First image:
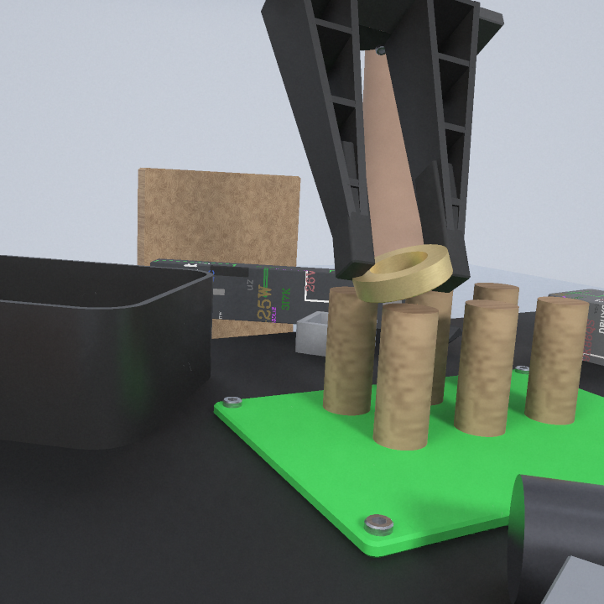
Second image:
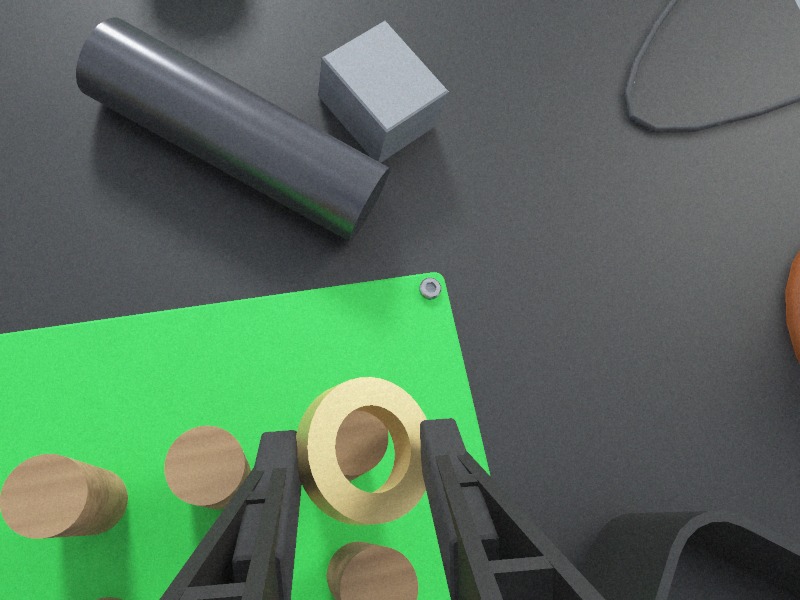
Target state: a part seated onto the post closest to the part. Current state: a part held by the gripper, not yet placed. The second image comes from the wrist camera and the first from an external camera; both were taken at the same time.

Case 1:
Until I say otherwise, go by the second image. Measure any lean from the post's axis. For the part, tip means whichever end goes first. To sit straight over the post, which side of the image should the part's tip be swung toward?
Right

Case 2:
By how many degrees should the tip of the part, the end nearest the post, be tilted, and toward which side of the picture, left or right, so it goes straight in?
22° to the right

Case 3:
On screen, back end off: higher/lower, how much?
Higher, 2°

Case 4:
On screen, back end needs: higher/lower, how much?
Lower, 2°

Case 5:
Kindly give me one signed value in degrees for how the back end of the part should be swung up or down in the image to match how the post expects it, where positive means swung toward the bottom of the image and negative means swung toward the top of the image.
+2°

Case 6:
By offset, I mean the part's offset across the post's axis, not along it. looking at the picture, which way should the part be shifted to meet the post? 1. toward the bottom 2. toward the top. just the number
2

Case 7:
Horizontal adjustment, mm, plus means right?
-1 mm
